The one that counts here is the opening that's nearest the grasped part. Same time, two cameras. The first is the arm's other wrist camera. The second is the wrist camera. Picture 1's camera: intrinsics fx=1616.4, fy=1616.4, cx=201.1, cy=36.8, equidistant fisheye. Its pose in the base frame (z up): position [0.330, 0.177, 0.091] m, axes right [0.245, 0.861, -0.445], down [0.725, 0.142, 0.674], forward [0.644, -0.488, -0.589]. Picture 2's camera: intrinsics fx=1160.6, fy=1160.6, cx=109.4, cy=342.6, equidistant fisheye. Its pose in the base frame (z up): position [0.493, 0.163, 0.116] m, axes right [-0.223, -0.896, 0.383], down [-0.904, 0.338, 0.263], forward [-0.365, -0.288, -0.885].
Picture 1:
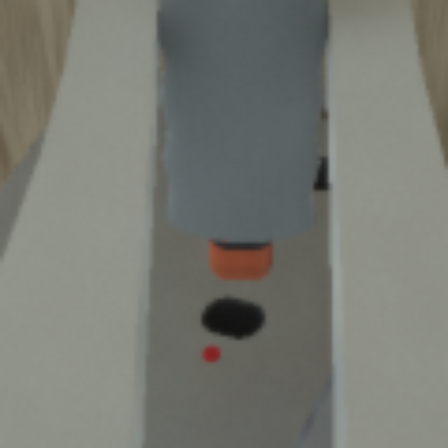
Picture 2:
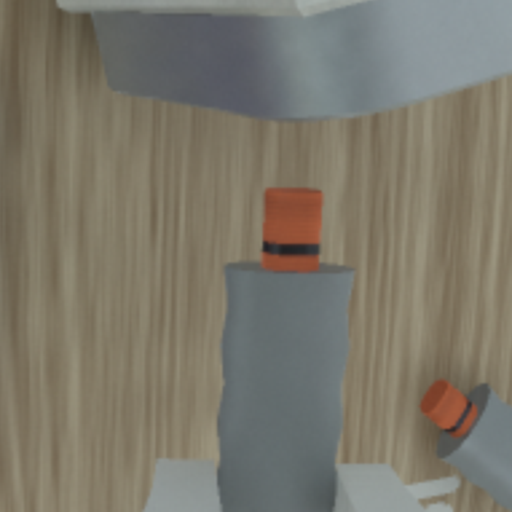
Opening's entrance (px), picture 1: (233,317)
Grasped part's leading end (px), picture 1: (240,264)
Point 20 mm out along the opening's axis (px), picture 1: (188,201)
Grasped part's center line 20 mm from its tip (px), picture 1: (241,148)
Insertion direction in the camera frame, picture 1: [0.25, 0.72, 0.64]
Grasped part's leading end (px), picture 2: (294,190)
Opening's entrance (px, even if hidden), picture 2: (304,75)
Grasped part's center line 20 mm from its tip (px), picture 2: (284,361)
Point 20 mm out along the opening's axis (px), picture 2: (334,242)
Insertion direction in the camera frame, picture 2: [-0.22, -0.90, -0.36]
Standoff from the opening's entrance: 12.0 mm
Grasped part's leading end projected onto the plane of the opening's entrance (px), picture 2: (274,85)
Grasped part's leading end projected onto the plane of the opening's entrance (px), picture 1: (265,332)
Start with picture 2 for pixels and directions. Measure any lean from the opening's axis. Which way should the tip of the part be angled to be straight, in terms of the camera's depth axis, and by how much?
Toward the camera, 7°
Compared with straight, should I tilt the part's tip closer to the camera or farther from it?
Closer to the camera.
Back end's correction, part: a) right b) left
a
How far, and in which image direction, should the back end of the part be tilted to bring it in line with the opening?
13° to the right
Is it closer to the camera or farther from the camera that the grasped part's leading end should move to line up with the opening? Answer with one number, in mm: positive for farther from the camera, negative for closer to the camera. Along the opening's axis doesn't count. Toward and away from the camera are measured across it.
+3.0
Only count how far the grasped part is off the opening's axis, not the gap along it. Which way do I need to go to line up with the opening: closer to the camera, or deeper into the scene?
Deeper into the scene.
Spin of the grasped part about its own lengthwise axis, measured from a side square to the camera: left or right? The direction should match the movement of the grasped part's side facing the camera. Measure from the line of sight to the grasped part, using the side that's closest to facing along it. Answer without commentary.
Right
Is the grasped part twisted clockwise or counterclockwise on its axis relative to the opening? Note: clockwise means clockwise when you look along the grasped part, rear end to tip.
Counterclockwise
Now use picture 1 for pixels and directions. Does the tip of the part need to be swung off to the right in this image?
Yes.
